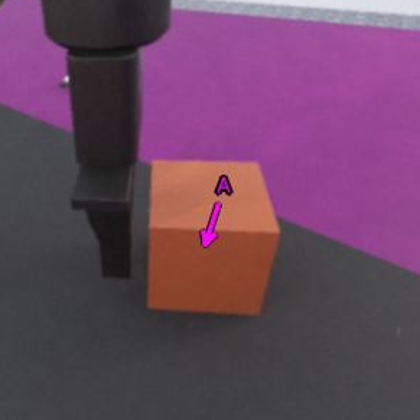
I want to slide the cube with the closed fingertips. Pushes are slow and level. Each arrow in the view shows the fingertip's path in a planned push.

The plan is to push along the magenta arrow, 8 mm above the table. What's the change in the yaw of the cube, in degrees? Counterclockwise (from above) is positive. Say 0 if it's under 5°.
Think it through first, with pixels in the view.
The push goes from [218, 204] to [205, 244].
In the view, it goes mostly down.
The center of mass is at [203, 234]. Projected to the push's height, it's at [200, 262].
The push's line passes through the center of mass.
Pushing down, through the center of mass, slides it with almost no turn.
Answer: 0
